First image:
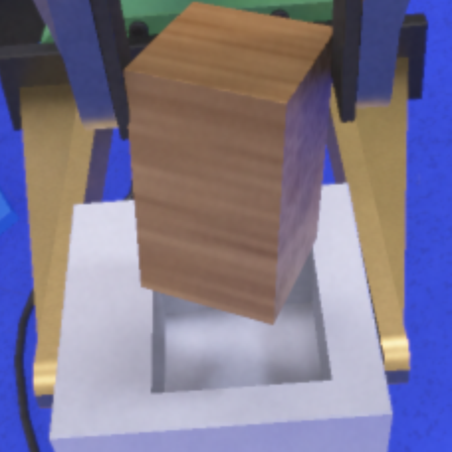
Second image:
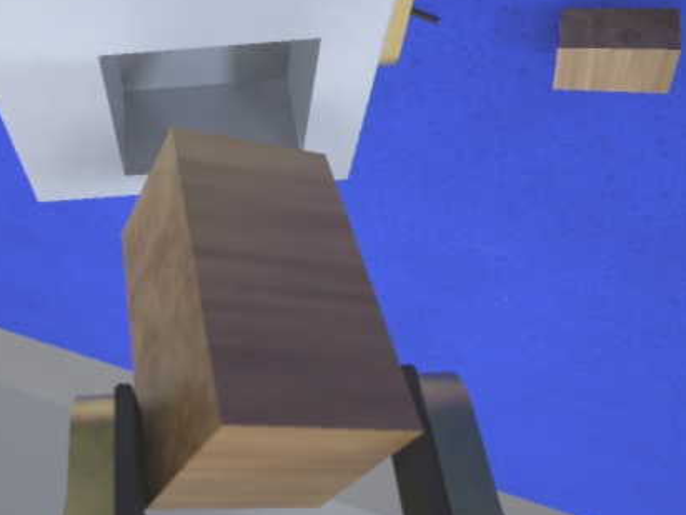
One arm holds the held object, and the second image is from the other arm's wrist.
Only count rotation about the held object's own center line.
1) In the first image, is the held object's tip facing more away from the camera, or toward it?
away
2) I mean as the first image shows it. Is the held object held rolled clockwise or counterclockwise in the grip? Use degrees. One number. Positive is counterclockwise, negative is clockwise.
-24
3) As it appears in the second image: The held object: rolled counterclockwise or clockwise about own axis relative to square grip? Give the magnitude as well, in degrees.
clockwise, 24 degrees
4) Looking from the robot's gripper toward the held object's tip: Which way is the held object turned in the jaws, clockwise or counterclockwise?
clockwise
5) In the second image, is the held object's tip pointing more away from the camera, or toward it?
away
